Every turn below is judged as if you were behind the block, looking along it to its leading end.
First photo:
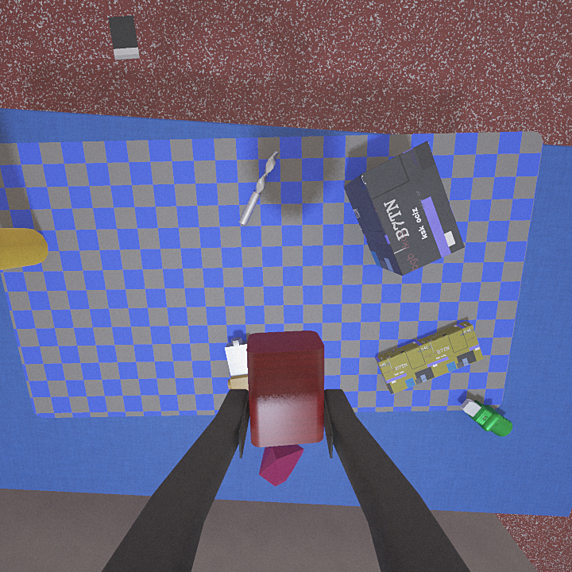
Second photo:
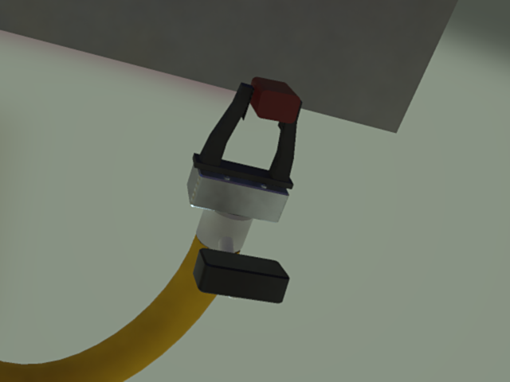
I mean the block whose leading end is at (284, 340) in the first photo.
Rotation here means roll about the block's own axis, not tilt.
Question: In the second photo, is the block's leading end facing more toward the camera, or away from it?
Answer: Toward
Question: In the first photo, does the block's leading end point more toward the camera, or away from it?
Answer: Toward
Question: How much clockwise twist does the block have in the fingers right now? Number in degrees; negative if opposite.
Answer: 5
